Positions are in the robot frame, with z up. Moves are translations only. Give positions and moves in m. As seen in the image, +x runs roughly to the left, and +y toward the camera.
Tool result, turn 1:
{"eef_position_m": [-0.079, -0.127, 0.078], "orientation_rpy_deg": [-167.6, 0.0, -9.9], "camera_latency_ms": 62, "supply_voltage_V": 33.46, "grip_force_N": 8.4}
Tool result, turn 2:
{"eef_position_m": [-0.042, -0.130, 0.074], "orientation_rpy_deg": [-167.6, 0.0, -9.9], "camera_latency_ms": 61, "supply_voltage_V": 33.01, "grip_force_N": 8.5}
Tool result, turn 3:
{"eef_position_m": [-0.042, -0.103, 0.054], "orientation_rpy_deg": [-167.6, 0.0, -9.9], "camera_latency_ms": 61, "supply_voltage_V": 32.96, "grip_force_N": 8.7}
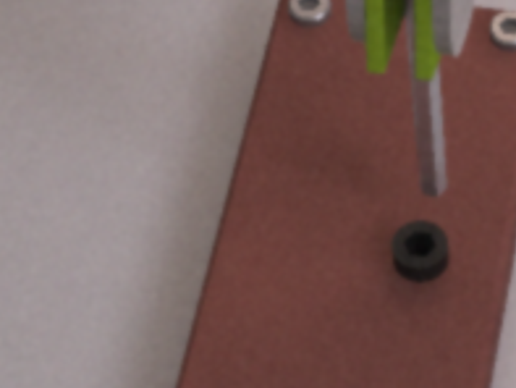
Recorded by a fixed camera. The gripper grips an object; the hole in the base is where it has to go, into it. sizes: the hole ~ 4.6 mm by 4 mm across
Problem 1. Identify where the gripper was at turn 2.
[-0.042, -0.130, 0.074]
